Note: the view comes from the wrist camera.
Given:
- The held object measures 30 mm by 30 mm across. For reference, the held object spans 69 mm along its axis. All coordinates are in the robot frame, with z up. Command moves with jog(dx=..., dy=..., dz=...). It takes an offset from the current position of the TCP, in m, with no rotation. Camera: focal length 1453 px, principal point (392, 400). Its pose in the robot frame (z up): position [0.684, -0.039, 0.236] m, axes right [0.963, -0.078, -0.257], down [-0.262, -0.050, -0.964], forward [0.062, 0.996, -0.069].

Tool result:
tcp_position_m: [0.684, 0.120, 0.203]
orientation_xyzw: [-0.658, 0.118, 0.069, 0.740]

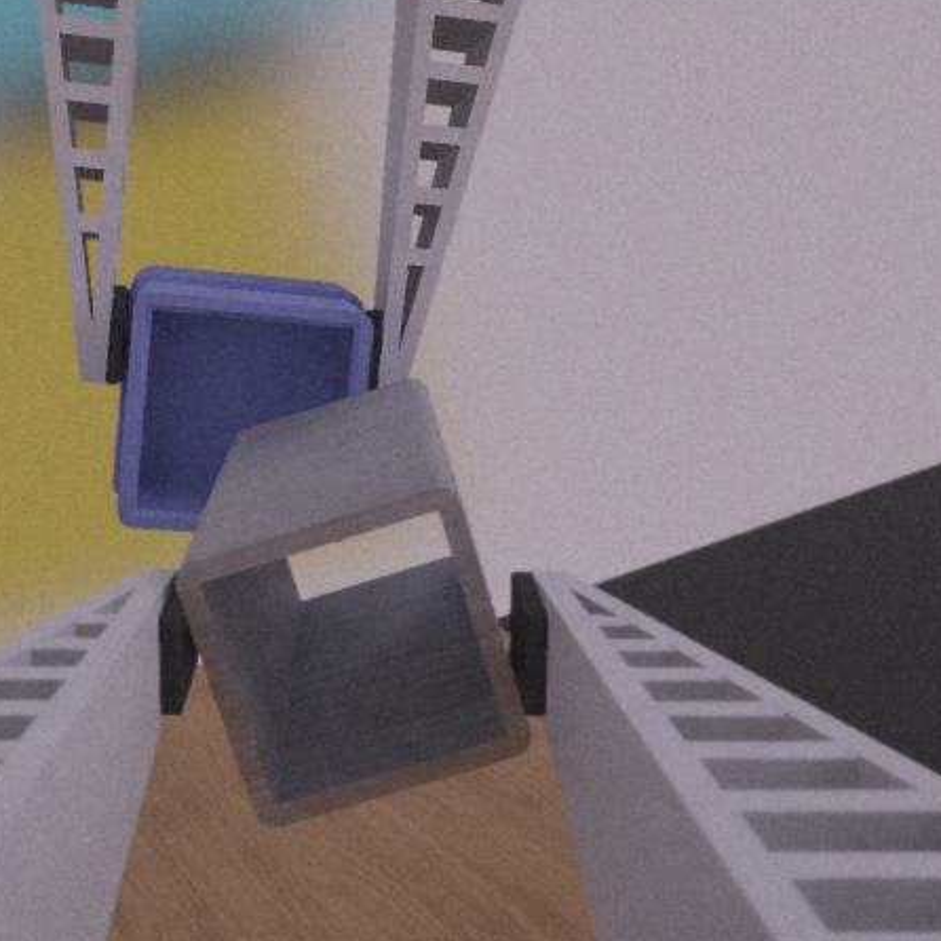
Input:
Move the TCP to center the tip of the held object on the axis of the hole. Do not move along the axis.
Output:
jog(dx=-0.013, dy=-0.002, dz=0.014)
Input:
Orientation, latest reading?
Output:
[-0.658, 0.118, 0.069, 0.740]
